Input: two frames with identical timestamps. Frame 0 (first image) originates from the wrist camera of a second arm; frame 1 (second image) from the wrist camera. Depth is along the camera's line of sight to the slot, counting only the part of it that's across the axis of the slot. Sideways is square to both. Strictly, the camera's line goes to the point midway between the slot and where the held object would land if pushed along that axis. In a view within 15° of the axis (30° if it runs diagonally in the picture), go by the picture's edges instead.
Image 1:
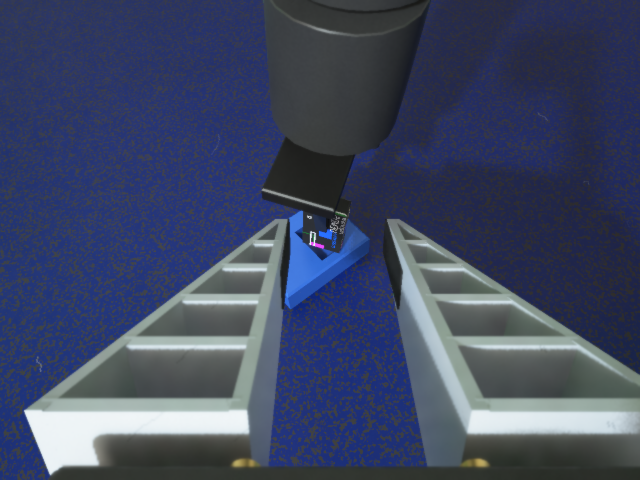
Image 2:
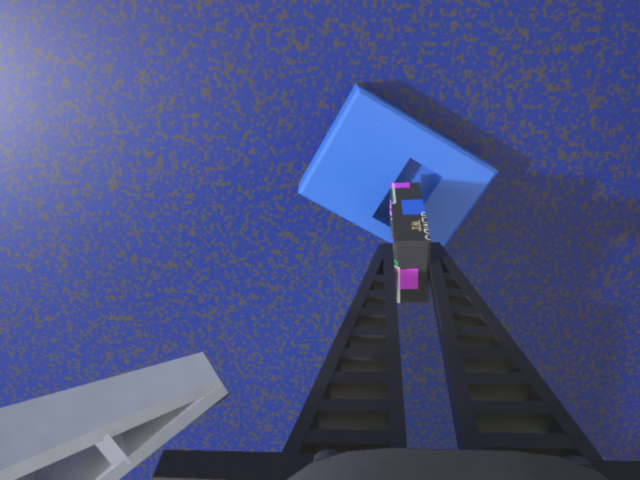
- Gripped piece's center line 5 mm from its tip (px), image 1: [323, 236]
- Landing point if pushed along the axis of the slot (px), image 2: [403, 207]

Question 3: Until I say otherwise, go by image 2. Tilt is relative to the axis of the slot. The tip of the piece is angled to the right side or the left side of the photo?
It is angled to the right side.

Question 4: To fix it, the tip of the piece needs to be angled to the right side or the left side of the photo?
It needs to be angled to the left side.

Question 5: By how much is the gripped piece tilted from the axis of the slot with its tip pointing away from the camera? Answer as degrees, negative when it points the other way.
-5

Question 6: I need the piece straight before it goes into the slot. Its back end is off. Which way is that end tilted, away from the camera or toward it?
Away from the camera.
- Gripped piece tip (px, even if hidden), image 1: [323, 241]

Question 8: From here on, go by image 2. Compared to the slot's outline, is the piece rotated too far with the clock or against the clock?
against

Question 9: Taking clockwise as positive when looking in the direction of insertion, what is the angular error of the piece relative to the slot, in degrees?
-34°

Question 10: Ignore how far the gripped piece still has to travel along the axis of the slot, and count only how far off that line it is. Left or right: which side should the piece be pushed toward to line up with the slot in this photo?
right

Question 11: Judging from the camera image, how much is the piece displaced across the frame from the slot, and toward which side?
2.7 mm toward the left
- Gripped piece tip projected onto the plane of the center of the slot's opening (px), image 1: [323, 242]
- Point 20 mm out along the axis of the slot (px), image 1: [315, 218]
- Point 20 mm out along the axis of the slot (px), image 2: [416, 216]
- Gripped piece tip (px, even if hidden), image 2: [404, 209]
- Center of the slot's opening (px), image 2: [406, 197]
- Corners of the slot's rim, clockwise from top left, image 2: [410, 157], [443, 176], [403, 234], [371, 217]

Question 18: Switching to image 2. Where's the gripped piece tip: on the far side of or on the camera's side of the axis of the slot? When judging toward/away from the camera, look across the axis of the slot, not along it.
Far side

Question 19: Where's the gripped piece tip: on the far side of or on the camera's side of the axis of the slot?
Far side
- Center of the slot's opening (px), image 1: [317, 239]
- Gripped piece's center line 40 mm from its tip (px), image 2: [411, 272]
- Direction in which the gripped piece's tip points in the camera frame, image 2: [0.09, -0.50, 0.86]
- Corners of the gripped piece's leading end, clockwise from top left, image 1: [309, 229], [342, 239], [338, 252], [304, 242]

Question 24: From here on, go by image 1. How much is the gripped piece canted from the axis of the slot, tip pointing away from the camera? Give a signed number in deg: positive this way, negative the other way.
8

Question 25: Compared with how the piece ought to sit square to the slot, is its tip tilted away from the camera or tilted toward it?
Away from the camera

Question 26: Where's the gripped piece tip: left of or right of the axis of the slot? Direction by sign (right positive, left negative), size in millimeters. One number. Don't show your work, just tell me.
3.1

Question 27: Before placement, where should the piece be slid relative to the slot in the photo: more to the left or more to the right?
It should be slid more to the left.
